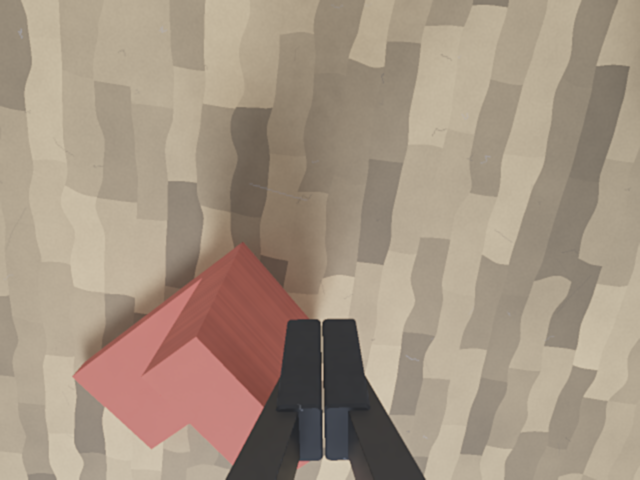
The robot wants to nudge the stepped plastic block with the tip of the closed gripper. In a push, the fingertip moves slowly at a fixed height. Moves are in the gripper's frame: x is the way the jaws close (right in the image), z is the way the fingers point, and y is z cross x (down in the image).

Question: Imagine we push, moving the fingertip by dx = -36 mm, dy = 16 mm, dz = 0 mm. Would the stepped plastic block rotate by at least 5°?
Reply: Yes.

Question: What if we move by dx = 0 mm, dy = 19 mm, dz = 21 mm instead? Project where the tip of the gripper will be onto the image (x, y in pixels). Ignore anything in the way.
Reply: (322, 360)

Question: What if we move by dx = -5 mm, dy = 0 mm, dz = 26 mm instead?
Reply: (303, 297)

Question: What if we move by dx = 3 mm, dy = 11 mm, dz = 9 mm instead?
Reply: (332, 360)

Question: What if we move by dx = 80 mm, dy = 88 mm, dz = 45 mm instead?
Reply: (521, 472)
